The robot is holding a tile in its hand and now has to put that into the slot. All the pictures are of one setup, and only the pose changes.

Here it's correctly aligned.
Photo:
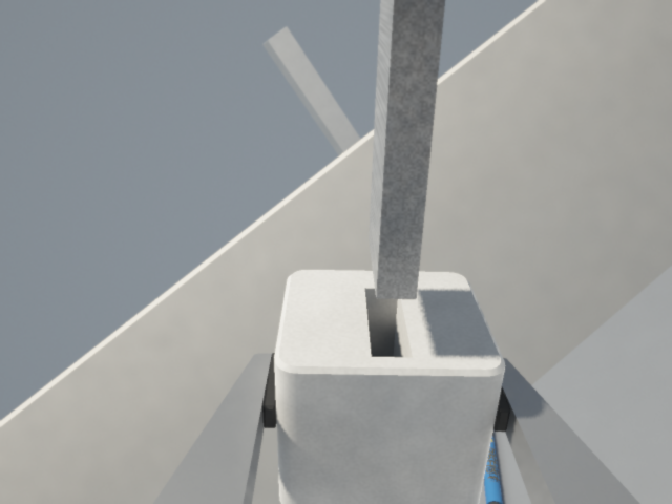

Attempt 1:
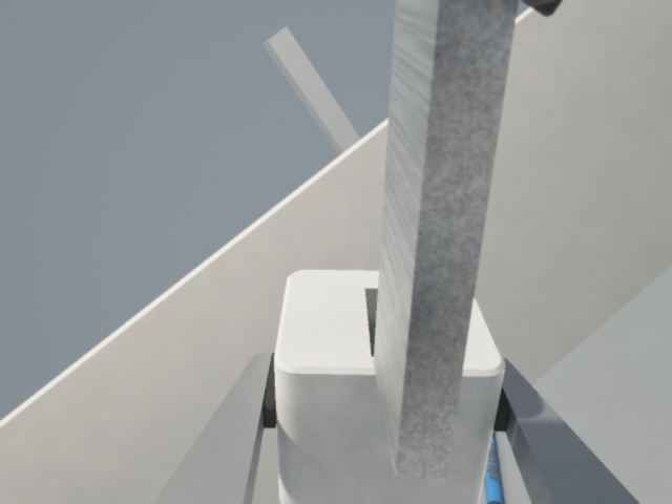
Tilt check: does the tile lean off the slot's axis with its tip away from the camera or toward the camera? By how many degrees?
0°

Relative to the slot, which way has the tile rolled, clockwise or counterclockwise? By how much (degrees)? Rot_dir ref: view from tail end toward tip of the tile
counterclockwise, 3°

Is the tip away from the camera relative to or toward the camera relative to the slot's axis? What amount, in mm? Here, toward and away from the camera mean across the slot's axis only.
toward, 28.6 mm

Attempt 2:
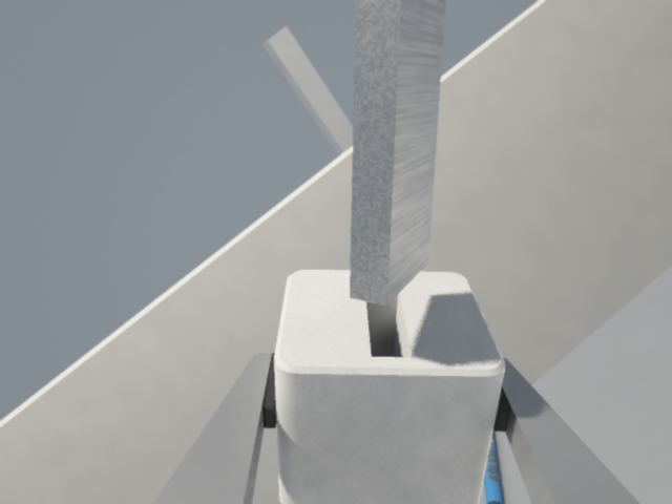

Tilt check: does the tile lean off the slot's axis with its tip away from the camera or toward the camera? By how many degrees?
toward, 8°

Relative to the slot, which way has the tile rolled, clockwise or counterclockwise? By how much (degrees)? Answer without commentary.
clockwise, 25°

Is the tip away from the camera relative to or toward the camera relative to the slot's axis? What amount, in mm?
toward, 2.6 mm
